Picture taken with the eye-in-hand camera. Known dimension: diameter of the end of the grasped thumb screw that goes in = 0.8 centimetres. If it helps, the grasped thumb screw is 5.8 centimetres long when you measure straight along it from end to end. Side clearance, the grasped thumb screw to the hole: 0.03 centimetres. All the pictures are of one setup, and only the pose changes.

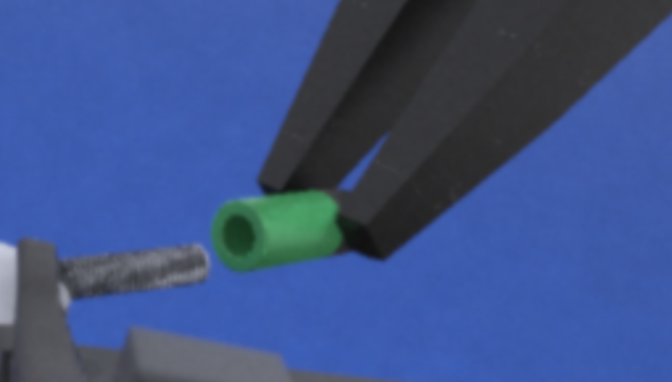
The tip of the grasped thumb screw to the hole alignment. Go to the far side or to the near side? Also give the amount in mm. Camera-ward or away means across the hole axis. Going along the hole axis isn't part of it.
Far side, 0.2 mm
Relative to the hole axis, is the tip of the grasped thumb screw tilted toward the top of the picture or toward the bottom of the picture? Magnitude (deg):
Down, 2°
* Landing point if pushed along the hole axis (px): (241, 256)
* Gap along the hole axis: 12.6 mm

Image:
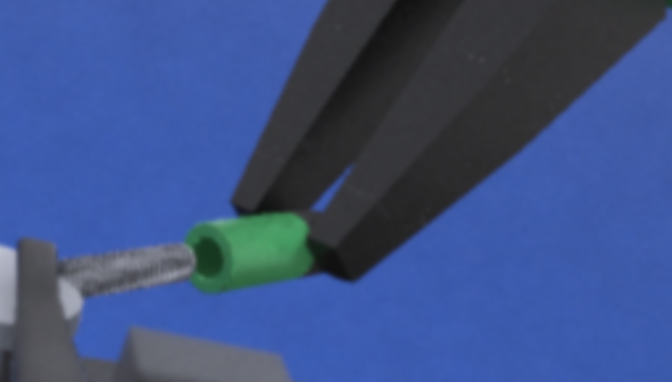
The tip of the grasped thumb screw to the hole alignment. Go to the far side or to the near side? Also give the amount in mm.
0.0 mm
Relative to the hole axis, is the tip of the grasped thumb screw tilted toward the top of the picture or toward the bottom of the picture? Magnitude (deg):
0°
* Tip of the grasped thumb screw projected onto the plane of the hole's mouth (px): (206, 258)
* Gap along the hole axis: 7.1 mm

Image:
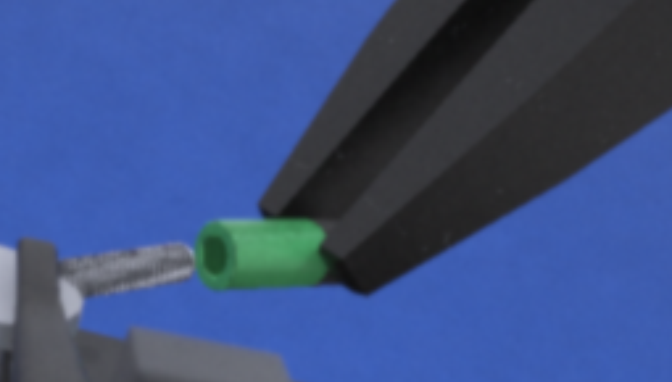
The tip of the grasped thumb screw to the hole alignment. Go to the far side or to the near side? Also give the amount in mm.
Far side, 5.6 mm
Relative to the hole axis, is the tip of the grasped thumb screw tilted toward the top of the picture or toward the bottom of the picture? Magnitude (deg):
Up, 5°
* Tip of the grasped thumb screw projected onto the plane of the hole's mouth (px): (230, 261)
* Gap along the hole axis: 12.1 mm

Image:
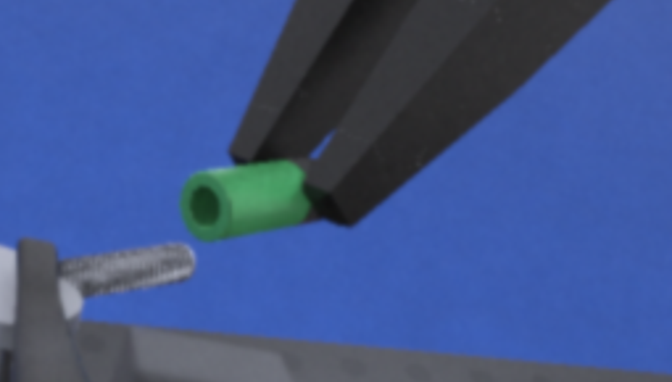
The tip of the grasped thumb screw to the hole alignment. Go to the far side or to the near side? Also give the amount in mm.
Far side, 1.5 mm
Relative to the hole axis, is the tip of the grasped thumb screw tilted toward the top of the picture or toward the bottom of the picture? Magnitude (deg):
Down, 2°
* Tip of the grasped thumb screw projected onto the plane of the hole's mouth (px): (217, 255)
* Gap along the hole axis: 10.2 mm
